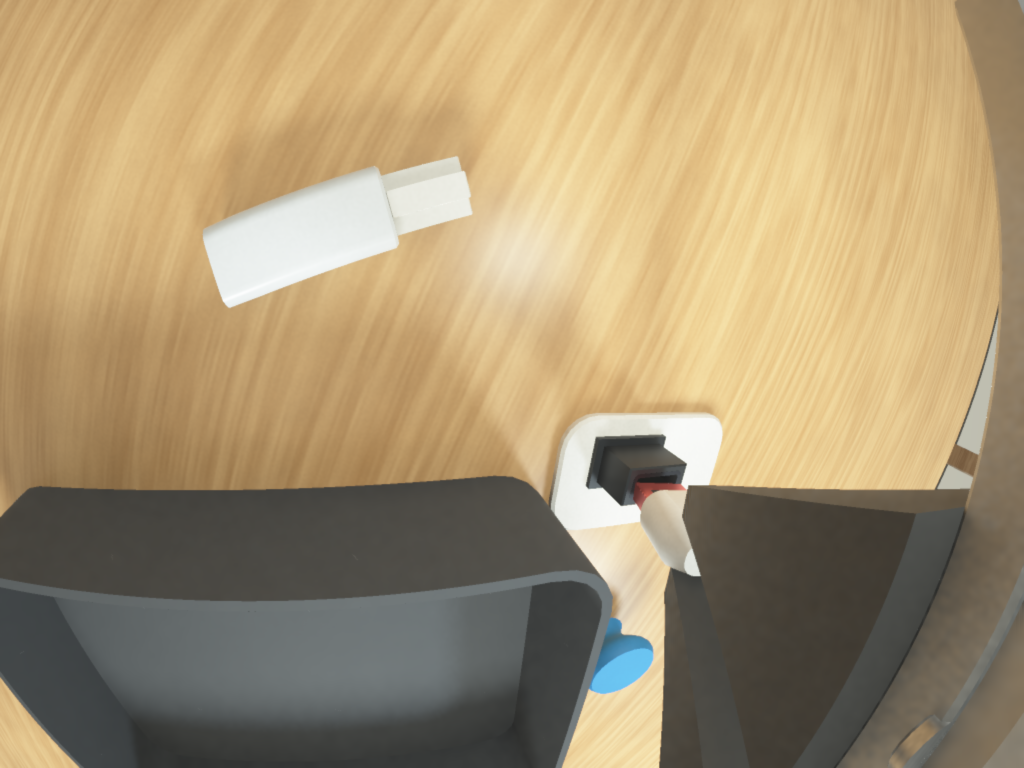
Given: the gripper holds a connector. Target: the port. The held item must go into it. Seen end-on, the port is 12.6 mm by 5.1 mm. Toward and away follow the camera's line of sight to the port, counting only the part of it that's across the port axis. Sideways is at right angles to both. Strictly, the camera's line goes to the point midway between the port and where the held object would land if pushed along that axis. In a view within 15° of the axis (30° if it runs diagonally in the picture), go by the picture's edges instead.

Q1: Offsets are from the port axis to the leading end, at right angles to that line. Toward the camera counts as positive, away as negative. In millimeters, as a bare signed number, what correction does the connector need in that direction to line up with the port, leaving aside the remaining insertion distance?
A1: -0.7
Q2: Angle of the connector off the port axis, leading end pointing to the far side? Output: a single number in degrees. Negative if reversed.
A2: +20.2
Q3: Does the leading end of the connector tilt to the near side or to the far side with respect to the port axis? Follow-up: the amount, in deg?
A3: far side, 20.2°
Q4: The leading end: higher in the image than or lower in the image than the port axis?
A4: lower
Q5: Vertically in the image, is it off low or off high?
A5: Low
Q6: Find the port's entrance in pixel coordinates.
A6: [656, 485]
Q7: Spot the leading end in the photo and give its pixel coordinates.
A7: [657, 491]
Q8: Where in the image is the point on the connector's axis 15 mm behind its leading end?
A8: [677, 517]
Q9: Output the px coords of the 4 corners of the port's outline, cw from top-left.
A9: [637, 478], [678, 474], [672, 492], [632, 497]
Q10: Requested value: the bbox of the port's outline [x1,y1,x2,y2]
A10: [632, 474, 678, 497]
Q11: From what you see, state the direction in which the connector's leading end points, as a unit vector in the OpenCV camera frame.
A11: [0.00, -0.15, 0.99]
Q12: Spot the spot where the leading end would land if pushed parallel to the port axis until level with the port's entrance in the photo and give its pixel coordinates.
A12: [652, 487]
